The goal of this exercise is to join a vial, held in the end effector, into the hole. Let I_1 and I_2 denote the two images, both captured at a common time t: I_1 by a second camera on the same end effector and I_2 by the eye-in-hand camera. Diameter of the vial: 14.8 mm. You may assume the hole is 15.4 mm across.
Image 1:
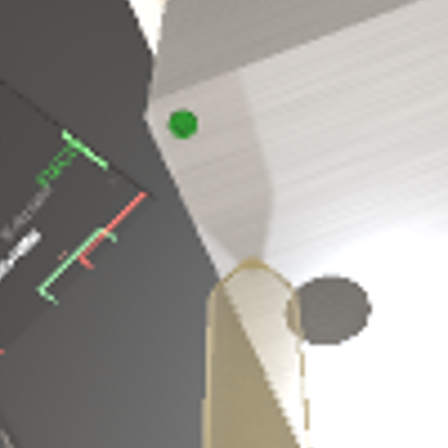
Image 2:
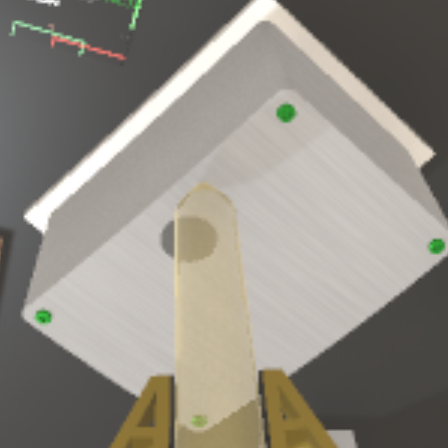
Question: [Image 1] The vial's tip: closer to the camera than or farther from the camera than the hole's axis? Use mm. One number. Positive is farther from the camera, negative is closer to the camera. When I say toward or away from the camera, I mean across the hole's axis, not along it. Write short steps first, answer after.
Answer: Image 1: tip at (251, 265), hole at (328, 312)
Image 2: tip at (203, 187), hole at (189, 239)
Let g be the gap along the axis, d the offset away from image 1's camera, and s the offset to the right in image 1
s ≈ -12.7 mm
In image 1 it looks -9.9 mm out along the axis: 0.56 g + 0.83 d + 0.04 s = -9.9
In image 2 it looks 3.9 mm across the axis (right is positive): -0.88 d + 0.48 s = 3.9
Solving: g = 0.1 mm, d = -11.4 mm
So: -11.4
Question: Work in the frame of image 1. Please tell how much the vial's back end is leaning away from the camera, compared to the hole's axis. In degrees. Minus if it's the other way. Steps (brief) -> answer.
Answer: Tip at (251, 265)
30 mm back along its center line: (255, 365)
If it were straight, that would be at (254, 366)
The difference has a component of 1.4 px closer to the camera
At about 5.24 px/mm, that's 1.4 / 5.24 = 0.3 mm
Its back end leans asin(0.3 / 30) = 1° that way, so its tip points farther from the camera
So: -1
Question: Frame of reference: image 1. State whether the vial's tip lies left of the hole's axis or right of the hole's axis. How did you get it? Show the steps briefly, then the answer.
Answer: Tip at (251, 265), hole at (328, 312)
Gap along the axis ≈ 0.2 mm
Pushed straight in, it lands at (251, 265)
Its miss has a component of 72.7 px left
Scale that way ≈ 5.73 px/mm
Offset = 72.7 / 5.73 = 12.7 mm
So: left
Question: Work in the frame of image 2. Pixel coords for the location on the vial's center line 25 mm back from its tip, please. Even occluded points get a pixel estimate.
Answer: (207, 241)
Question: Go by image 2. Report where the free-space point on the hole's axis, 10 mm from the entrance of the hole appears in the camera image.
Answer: (189, 260)
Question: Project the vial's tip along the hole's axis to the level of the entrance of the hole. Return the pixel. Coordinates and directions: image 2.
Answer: (203, 187)
